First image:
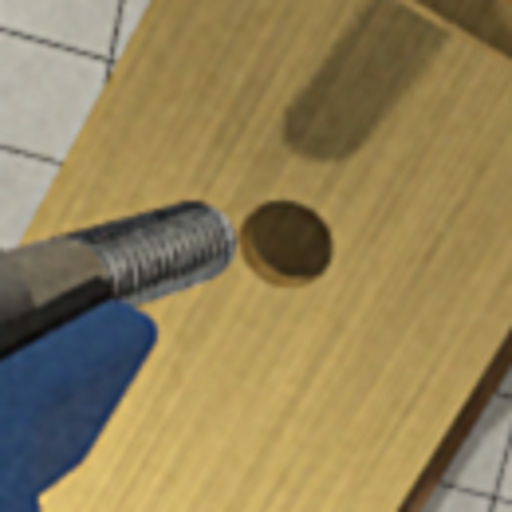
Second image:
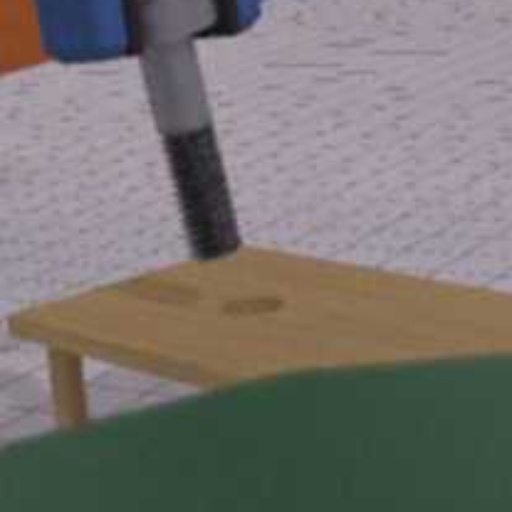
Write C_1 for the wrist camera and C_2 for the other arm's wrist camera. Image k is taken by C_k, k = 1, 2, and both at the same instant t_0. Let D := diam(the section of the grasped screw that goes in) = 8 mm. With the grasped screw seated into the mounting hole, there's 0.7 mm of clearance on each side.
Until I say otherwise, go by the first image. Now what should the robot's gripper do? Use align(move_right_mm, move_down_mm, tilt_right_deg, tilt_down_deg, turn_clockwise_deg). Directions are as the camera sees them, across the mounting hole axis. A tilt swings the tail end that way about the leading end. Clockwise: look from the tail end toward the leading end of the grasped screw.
align(4.4, 3.2, 8, 6, 0)
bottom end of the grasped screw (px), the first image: (199, 240)
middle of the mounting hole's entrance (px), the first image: (286, 244)
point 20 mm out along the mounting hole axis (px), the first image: (200, 310)
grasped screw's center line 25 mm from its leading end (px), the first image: (12, 299)
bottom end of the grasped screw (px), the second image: (216, 252)
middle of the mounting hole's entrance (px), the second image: (251, 305)
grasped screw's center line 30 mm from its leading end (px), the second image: (165, 45)
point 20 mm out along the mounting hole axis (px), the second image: (240, 167)
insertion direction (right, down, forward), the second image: [0.10, 0.96, 0.27]
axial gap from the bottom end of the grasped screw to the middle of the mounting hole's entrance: 0.0091 m
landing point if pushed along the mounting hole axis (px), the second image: (221, 315)
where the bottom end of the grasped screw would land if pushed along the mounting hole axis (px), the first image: (238, 214)
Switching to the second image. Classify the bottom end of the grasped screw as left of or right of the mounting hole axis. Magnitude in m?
left, 0.0043 m
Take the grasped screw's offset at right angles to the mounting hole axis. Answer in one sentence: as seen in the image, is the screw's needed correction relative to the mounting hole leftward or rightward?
Its needed correction is rightward.
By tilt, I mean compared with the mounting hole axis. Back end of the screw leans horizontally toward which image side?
Left
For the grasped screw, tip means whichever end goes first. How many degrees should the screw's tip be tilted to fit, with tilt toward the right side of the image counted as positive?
-8°
